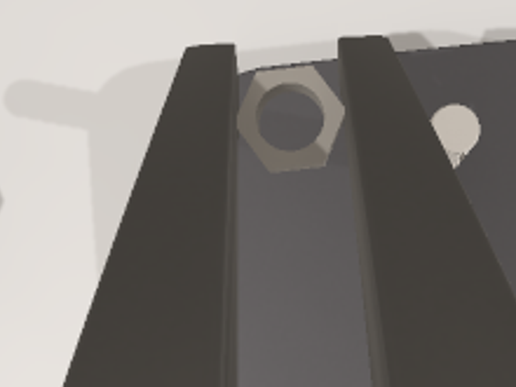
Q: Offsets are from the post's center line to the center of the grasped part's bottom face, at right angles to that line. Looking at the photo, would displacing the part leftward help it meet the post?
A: No

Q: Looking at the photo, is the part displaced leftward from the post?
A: Yes

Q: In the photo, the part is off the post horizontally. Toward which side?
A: The left side

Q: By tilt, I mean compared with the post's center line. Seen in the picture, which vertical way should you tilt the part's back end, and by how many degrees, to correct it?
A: Up, 6°

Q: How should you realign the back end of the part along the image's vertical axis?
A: Tilt it up

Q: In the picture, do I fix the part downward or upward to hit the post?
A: Fix it upward in the picture.
